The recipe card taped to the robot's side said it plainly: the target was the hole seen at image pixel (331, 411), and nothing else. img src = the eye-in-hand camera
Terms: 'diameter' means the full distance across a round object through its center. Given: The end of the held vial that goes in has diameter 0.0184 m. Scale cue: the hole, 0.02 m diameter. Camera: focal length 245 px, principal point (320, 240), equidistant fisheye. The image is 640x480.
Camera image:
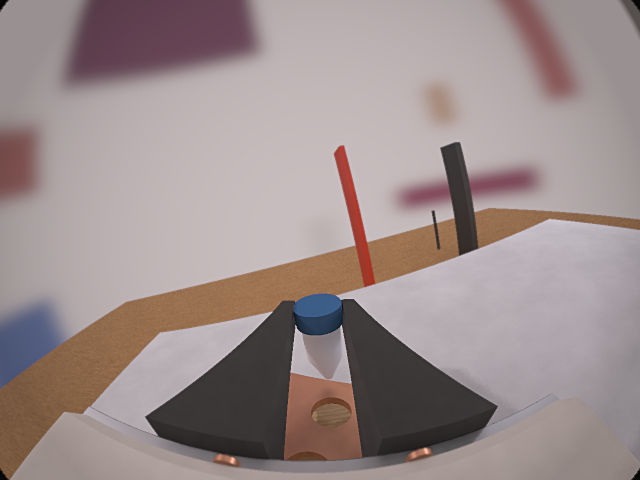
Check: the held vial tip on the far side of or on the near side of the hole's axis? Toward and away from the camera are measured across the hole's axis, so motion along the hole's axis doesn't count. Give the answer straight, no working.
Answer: far side
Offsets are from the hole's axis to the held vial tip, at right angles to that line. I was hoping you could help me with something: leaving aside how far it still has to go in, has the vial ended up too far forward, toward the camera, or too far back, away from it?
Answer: back
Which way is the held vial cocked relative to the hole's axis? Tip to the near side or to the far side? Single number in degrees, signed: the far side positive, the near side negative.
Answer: +1
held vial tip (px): (328, 376)
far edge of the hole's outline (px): (330, 397)
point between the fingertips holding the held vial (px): (318, 310)
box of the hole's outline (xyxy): [311, 397, 351, 427]
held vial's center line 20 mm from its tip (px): (324, 349)
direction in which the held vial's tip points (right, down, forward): [0.13, 0.97, 0.22]
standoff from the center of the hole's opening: 6.4 mm
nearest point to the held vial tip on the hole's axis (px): (331, 404)
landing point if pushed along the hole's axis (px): (329, 384)
